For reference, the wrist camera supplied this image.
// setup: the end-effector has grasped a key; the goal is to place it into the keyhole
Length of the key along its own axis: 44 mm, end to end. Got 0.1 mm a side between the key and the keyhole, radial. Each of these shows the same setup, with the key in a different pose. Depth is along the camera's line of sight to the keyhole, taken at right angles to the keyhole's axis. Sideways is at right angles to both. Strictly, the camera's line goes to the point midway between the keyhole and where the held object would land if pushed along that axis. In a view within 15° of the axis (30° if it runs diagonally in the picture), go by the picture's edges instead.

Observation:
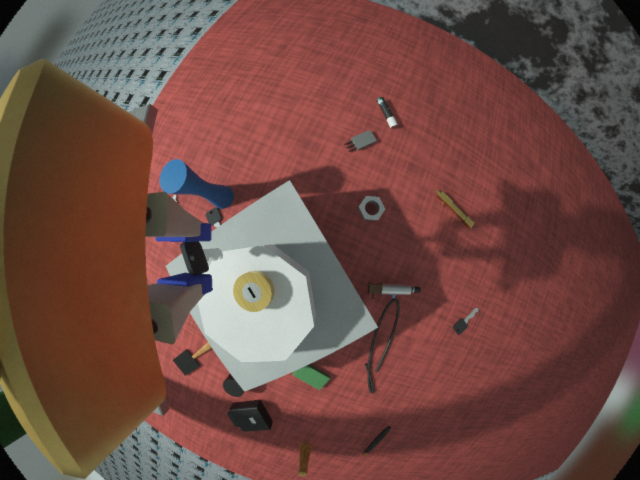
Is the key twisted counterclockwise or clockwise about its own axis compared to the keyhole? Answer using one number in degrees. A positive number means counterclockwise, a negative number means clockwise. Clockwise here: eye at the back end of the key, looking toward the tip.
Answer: -9.6
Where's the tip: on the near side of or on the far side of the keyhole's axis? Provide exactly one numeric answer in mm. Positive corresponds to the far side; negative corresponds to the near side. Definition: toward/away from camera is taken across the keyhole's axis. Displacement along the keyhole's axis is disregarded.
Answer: +10
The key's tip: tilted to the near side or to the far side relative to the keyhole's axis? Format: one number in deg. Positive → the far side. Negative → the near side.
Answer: +0.4
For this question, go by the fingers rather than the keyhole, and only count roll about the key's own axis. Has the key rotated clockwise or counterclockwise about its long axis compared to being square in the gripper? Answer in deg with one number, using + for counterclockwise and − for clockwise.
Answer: +21.8
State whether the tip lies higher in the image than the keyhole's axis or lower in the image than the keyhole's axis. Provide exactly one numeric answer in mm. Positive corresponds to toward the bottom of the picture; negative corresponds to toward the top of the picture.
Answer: -31
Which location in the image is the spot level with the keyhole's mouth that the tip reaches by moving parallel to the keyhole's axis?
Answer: (223, 253)

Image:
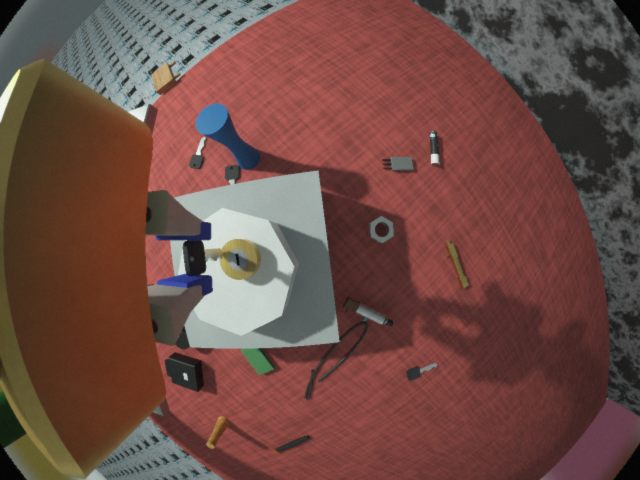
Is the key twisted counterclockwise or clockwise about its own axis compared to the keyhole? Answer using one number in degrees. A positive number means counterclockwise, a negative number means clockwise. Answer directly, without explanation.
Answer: -1.1
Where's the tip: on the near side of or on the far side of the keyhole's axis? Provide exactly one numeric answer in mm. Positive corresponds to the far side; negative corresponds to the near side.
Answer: +11
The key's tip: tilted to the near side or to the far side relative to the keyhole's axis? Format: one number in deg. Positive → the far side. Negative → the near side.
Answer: 0.0
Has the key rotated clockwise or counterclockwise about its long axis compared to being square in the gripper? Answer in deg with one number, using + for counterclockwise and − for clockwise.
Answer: +6.3
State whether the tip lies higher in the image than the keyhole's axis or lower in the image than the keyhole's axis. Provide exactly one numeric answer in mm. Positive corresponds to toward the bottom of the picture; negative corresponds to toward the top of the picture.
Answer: -6
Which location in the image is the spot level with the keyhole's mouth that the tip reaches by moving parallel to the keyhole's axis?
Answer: (222, 253)

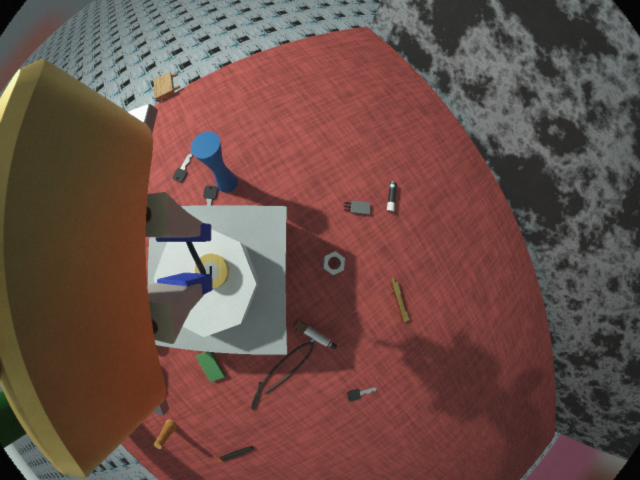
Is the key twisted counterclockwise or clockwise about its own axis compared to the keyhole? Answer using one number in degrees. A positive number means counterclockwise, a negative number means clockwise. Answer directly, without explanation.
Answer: +30.6
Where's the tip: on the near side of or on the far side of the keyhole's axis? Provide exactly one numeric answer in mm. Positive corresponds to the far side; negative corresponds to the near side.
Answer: 0
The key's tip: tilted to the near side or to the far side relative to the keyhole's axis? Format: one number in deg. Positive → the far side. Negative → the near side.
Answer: +17.2
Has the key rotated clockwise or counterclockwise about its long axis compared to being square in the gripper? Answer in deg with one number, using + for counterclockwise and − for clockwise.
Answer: +26.6
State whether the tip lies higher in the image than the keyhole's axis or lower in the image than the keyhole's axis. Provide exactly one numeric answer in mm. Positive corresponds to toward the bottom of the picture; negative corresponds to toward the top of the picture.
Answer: -2
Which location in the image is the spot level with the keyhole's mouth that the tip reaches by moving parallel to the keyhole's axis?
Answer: (210, 268)

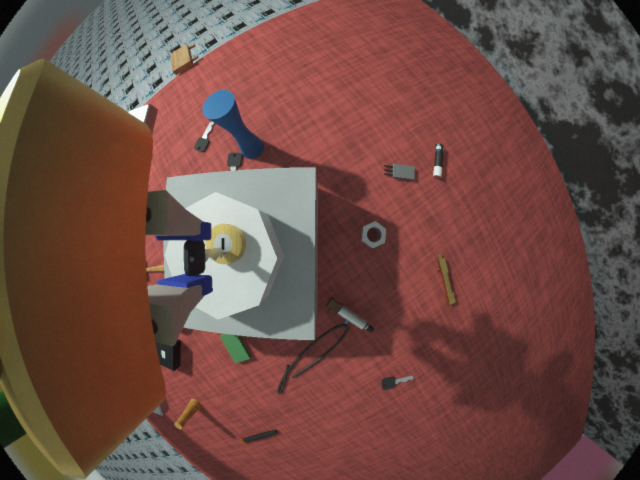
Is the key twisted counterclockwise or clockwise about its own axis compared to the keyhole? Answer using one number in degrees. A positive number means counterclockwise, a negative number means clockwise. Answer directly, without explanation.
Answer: 0.0
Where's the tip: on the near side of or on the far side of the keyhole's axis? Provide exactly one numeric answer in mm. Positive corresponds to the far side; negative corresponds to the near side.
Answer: +1
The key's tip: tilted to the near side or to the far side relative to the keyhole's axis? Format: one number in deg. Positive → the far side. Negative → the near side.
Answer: -0.6
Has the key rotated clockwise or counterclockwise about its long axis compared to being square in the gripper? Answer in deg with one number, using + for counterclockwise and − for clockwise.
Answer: 0.0
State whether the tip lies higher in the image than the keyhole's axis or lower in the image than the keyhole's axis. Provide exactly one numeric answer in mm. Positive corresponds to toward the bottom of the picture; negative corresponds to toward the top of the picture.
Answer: +6
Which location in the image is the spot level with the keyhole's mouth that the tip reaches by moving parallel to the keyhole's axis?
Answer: (222, 252)

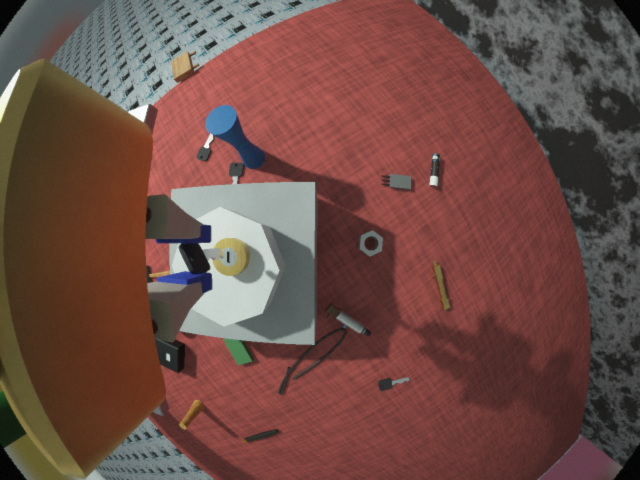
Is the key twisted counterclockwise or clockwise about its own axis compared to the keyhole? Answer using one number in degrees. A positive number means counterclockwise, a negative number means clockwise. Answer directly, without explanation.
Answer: +30.7
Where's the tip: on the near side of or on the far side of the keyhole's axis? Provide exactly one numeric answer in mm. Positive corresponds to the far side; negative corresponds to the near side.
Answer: -1
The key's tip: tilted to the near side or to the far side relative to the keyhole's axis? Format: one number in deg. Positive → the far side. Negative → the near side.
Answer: -1.3
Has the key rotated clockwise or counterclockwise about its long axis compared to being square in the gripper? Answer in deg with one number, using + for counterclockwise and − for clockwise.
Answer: +30.7
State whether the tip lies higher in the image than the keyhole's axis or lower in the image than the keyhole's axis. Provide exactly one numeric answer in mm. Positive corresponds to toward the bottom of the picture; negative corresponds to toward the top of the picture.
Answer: -3
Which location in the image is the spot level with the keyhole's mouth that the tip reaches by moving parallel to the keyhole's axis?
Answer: (229, 252)

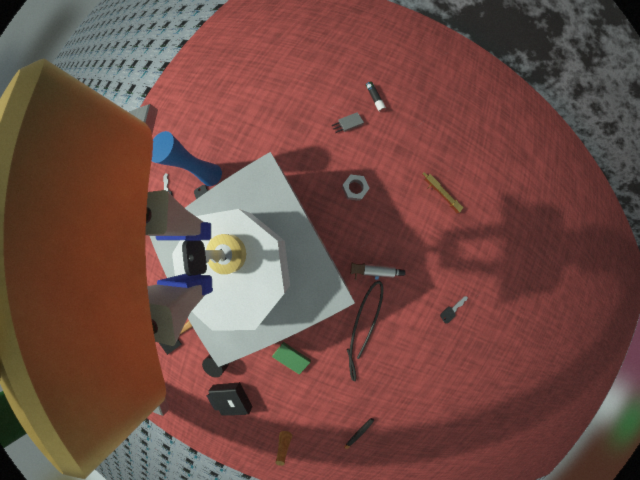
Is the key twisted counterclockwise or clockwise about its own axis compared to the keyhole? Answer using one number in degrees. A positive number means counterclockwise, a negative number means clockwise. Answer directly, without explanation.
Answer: -21.8
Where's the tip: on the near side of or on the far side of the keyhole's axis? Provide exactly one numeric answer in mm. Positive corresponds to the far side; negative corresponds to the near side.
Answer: -1
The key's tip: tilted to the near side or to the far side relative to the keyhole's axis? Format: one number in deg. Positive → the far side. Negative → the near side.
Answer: -2.8
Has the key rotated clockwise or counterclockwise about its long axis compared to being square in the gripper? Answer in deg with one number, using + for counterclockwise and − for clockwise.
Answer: +7.8
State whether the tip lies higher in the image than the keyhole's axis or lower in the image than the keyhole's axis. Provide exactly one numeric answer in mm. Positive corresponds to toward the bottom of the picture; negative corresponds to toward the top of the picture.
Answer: +1
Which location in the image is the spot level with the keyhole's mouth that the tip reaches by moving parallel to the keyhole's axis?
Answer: (224, 255)
